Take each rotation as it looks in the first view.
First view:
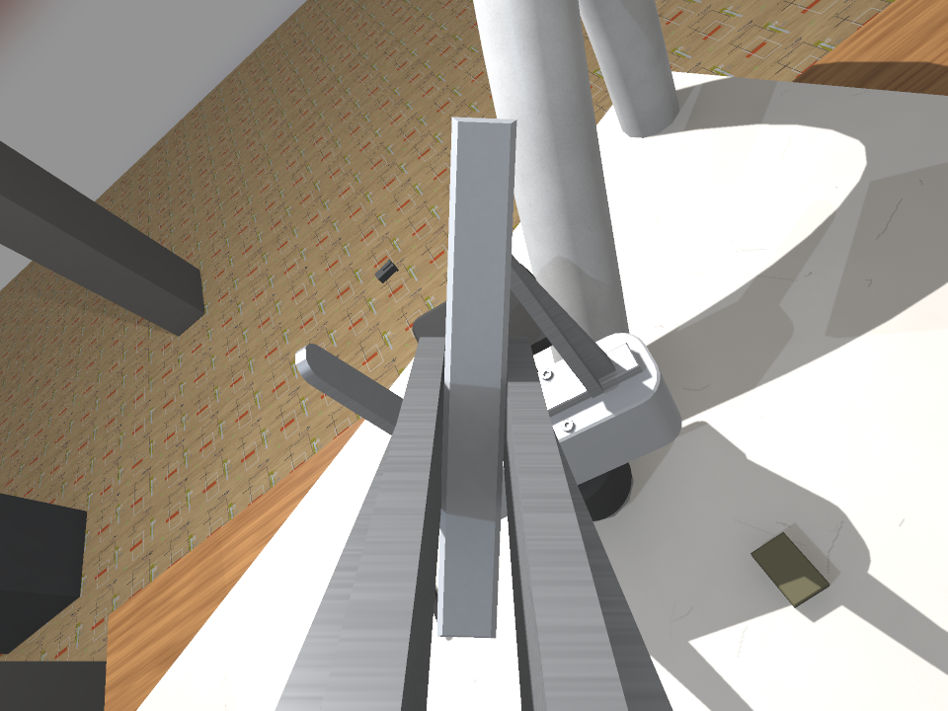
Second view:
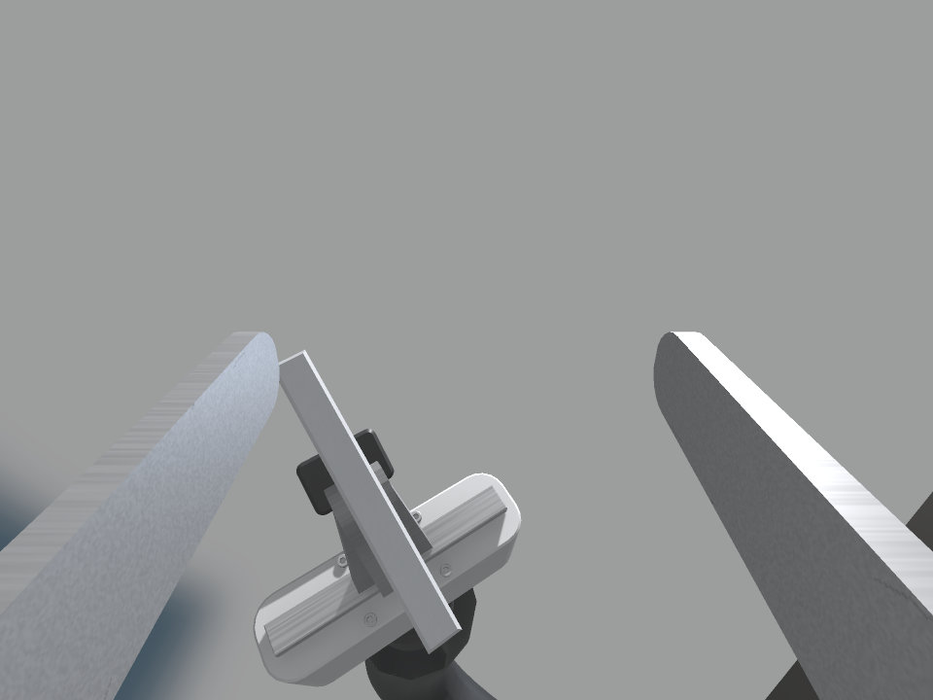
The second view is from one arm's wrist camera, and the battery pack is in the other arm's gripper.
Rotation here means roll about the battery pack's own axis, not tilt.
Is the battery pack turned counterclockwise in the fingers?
no
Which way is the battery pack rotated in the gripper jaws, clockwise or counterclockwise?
clockwise
